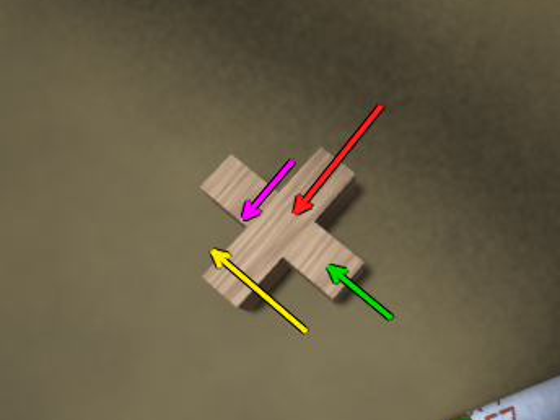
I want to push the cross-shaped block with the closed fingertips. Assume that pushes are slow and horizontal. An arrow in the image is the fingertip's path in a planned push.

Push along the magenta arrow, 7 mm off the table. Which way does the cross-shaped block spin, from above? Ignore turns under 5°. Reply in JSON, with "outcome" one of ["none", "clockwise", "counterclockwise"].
{"outcome": "counterclockwise"}
